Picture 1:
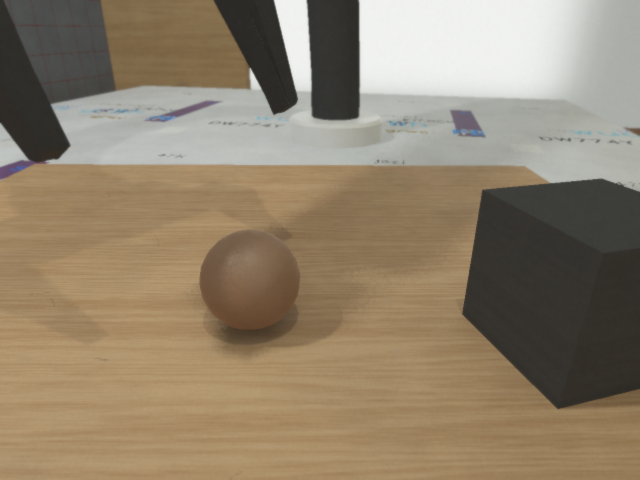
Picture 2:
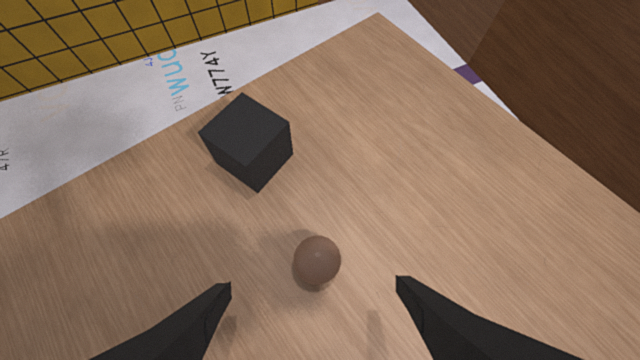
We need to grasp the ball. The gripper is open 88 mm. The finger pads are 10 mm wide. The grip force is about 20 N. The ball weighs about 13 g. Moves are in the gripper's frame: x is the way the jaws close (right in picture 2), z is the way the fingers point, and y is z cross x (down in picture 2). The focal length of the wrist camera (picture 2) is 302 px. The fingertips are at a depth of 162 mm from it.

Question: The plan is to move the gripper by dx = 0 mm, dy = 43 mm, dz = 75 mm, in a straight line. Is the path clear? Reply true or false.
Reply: false

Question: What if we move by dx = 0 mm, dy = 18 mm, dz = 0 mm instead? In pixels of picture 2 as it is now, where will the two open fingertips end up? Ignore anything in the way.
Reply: [233, 323] and [395, 315]

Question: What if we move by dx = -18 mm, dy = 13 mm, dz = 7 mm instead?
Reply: [204, 308] and [361, 301]

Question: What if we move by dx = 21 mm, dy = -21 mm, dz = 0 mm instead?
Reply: [269, 250] and [433, 244]
